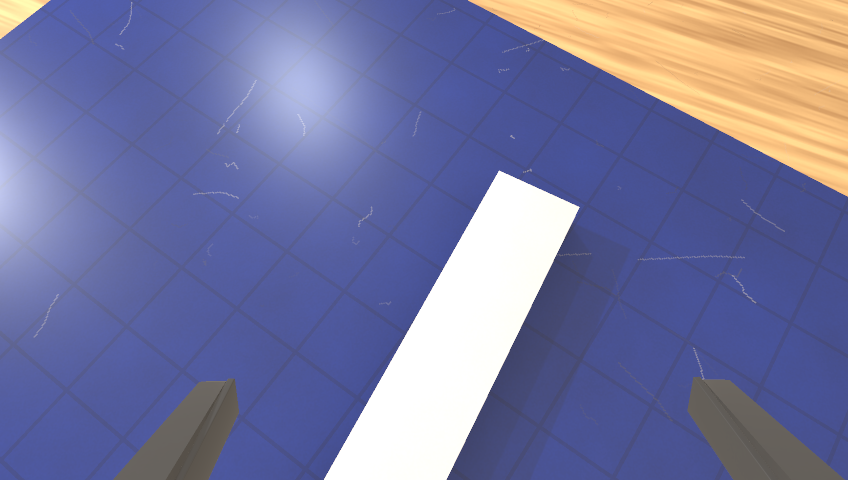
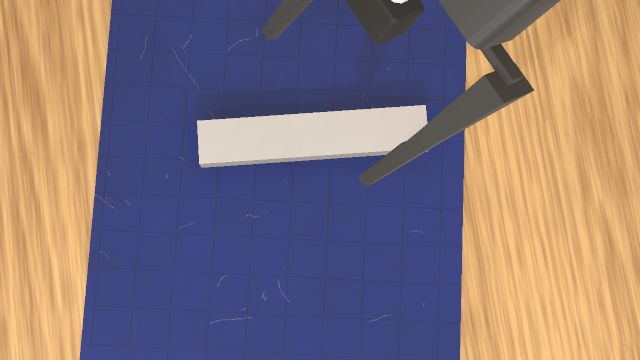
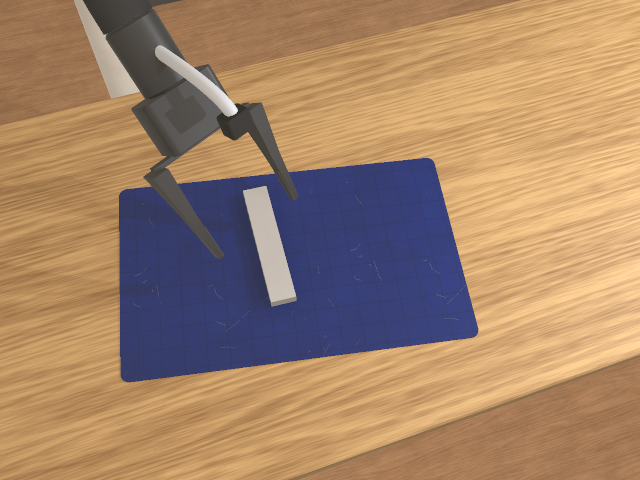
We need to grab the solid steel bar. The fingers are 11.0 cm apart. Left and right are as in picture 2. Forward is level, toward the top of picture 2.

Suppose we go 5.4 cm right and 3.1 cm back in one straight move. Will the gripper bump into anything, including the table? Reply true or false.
false
